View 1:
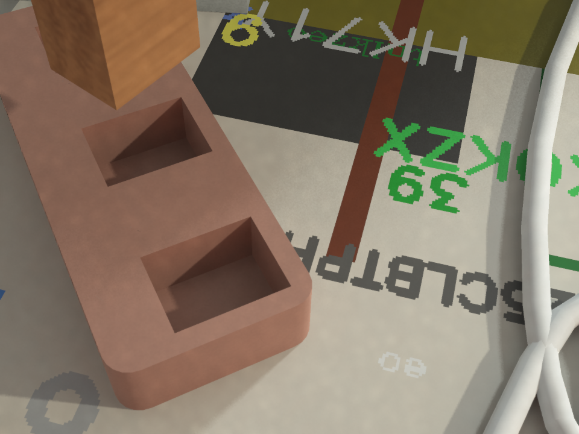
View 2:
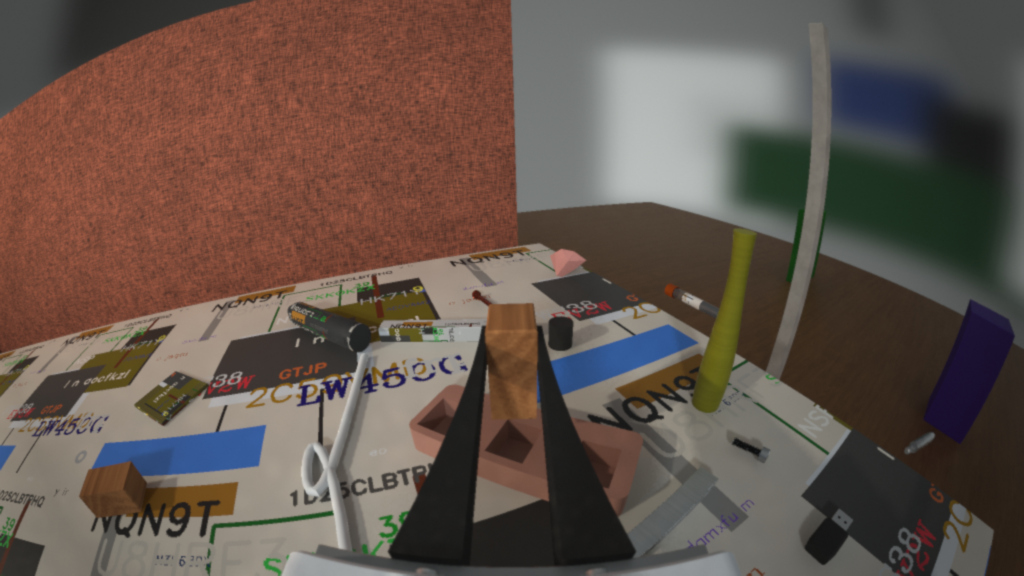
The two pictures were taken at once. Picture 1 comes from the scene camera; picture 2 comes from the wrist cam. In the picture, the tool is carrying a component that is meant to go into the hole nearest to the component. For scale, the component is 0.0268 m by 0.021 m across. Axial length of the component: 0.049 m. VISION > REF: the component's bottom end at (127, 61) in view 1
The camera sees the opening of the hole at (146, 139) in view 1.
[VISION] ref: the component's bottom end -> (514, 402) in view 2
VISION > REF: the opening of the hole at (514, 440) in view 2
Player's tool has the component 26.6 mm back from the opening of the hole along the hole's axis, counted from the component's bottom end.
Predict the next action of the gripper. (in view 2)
Twist the component 26° clockwise, as seen from its top. Move the component 1.0 mm nearer to the camera. Then guide it straight in.

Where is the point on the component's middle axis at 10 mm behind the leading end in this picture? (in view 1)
(120, 25)

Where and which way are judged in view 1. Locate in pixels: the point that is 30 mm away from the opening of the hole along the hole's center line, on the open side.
(129, 48)

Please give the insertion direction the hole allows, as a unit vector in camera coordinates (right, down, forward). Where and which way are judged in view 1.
[-0.01, 0.62, 0.79]

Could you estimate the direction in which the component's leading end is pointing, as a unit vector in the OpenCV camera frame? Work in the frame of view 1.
[-0.01, 0.62, 0.79]

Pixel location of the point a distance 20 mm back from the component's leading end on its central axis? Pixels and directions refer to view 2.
(513, 370)

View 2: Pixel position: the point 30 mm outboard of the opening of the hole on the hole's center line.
(513, 398)

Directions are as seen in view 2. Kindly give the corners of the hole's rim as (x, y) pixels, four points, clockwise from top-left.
(507, 419), (542, 429), (522, 463), (484, 450)

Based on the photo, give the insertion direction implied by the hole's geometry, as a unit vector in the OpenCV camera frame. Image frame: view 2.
[0.03, 0.92, 0.38]

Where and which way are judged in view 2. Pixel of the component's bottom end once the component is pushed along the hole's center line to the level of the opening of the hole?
(515, 438)

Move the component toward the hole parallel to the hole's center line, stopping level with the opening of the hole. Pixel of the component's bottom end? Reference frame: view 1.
(142, 141)
